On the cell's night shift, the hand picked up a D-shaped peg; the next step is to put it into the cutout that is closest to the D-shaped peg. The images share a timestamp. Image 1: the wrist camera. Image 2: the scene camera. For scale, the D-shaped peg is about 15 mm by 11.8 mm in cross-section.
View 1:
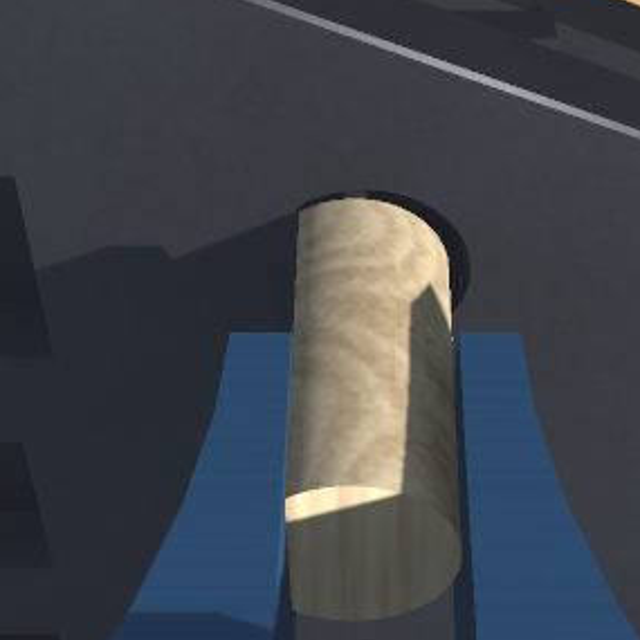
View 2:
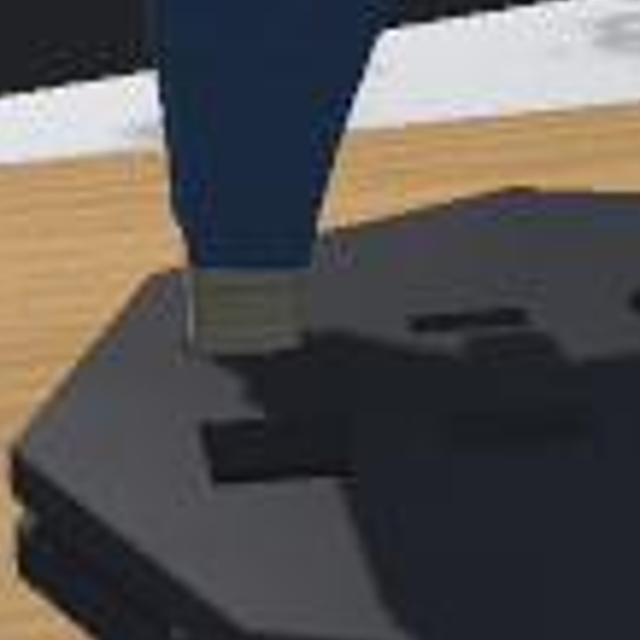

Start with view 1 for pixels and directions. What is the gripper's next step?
It's lined up and straight, so push it straight in.
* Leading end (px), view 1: [355, 271]
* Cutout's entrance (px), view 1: [364, 272]
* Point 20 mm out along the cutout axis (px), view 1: [362, 461]
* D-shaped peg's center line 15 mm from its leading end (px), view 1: [353, 408]
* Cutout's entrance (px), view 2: [247, 339]
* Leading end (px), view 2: [245, 340]
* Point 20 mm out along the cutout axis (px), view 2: [240, 201]
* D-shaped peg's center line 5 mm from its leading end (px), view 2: [243, 306]
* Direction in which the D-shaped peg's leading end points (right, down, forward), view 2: [0.06, 0.94, 0.33]
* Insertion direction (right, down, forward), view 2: [0.06, 0.94, 0.33]
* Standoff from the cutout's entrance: 0.1 mm
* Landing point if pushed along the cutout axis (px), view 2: [245, 341]
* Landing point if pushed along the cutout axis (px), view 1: [355, 269]
